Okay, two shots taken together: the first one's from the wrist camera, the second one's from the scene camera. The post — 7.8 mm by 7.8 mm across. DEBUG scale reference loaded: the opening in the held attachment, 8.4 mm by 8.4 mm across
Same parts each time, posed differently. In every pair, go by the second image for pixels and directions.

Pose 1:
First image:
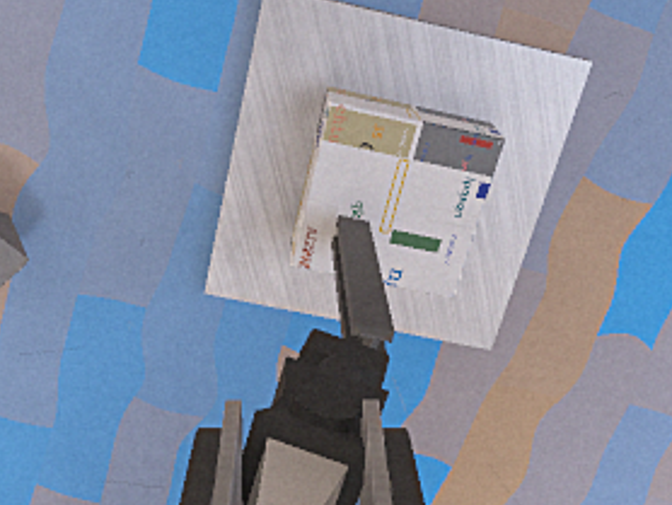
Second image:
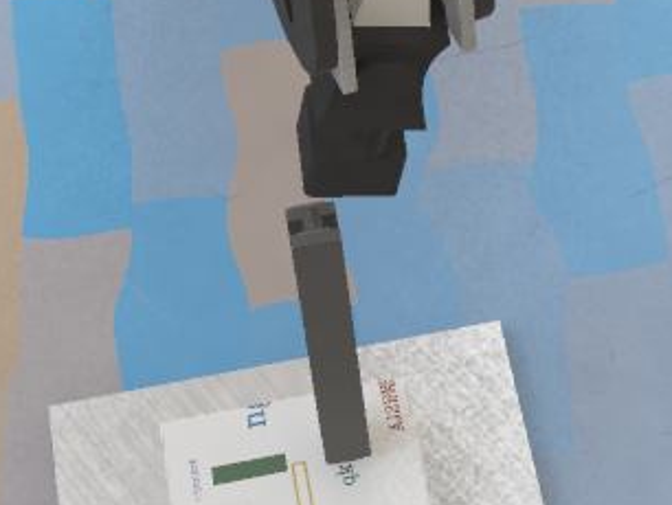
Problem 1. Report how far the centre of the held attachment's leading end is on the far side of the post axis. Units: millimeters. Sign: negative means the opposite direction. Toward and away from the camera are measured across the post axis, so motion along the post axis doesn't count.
1
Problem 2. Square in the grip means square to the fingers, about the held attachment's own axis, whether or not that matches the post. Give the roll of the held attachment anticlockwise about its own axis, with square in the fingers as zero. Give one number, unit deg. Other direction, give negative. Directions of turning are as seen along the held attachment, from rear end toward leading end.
-16.2
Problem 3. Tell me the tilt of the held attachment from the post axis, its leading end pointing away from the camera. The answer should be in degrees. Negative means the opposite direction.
4.2
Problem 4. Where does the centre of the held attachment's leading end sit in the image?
(346, 160)
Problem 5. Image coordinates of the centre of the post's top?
(312, 218)
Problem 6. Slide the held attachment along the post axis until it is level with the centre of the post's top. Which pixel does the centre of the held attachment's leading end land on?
(352, 209)

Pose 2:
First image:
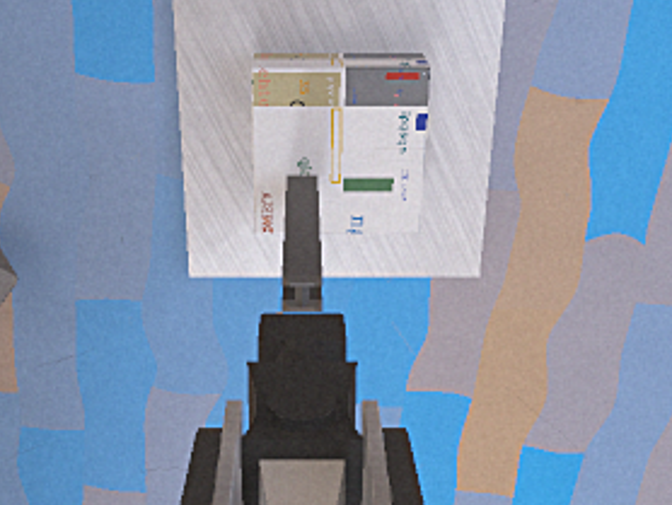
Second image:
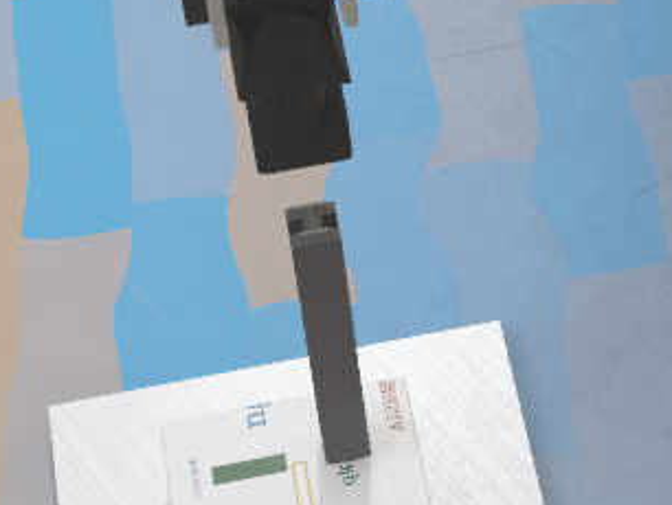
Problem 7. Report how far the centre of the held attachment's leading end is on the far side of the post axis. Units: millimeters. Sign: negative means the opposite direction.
0
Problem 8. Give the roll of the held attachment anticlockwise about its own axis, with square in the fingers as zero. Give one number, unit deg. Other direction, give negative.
0.0
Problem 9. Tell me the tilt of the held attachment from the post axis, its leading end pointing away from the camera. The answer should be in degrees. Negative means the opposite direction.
0.0
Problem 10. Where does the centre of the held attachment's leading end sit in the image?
(299, 133)
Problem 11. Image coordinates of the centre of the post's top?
(312, 218)
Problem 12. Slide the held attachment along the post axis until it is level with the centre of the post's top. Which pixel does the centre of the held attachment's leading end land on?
(312, 218)

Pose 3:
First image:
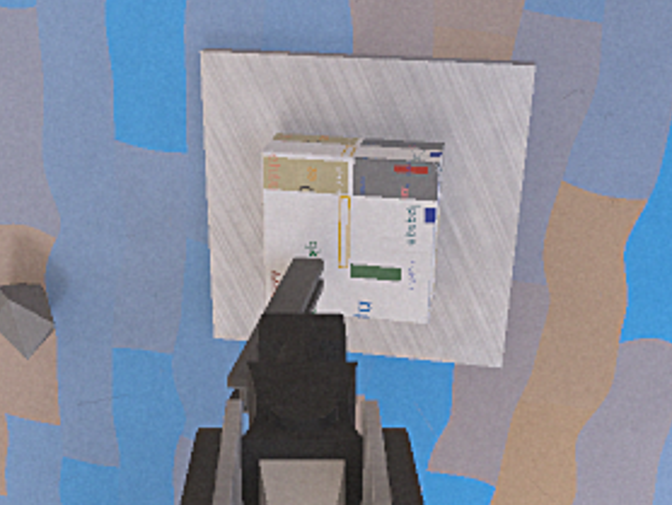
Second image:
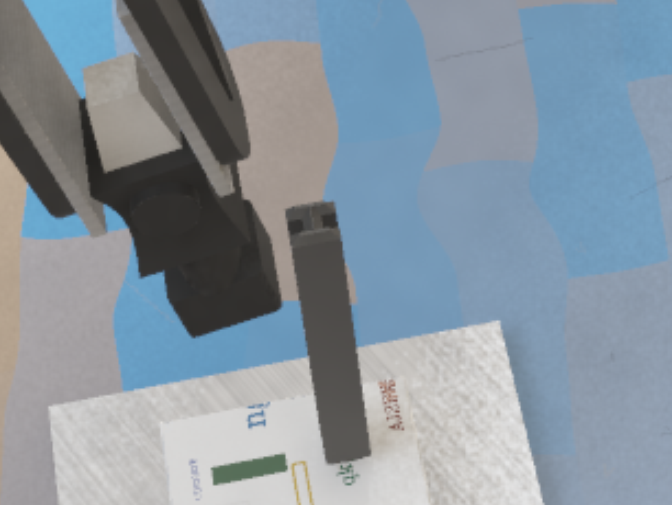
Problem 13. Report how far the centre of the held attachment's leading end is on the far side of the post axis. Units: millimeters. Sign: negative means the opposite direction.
-19
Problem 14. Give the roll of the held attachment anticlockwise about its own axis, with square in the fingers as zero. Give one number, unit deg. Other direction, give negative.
0.0
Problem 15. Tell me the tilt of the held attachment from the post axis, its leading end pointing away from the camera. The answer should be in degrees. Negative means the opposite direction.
0.1
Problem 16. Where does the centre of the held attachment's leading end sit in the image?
(231, 287)
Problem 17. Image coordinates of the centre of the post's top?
(312, 218)
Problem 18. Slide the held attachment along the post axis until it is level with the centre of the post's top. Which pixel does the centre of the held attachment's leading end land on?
(239, 332)

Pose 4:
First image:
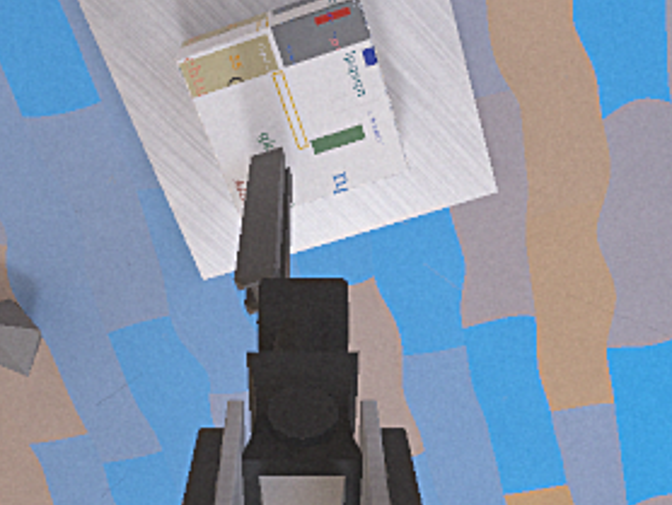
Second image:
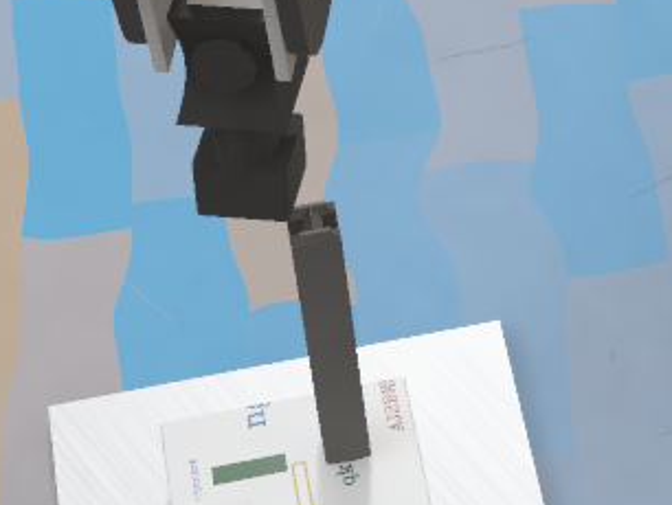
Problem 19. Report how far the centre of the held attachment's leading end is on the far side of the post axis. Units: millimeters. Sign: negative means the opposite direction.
-1
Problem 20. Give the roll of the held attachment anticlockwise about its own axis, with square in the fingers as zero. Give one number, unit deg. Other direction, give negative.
0.0
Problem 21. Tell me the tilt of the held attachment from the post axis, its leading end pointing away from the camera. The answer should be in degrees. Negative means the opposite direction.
-9.5
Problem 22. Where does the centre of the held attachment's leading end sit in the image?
(252, 189)
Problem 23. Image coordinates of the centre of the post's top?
(312, 218)
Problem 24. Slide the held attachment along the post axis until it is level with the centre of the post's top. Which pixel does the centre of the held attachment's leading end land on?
(259, 232)
